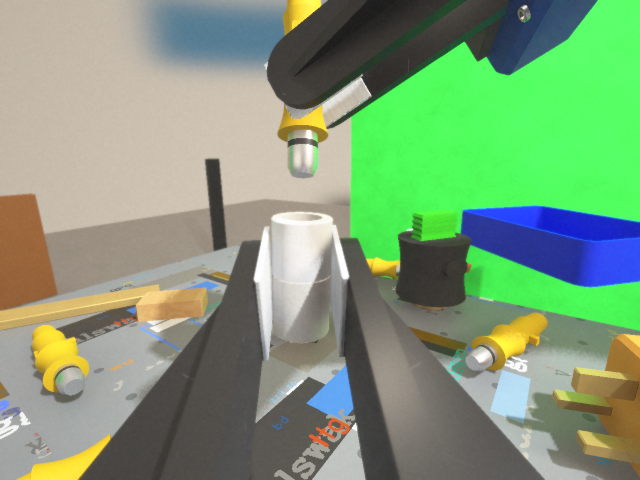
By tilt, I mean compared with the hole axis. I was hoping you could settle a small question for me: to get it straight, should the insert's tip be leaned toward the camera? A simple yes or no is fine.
No

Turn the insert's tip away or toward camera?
away

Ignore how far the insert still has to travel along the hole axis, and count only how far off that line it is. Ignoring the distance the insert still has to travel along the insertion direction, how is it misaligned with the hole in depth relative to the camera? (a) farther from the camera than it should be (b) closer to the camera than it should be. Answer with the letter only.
a

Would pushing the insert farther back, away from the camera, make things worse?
Yes

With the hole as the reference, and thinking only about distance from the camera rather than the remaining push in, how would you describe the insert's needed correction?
Closer to the camera
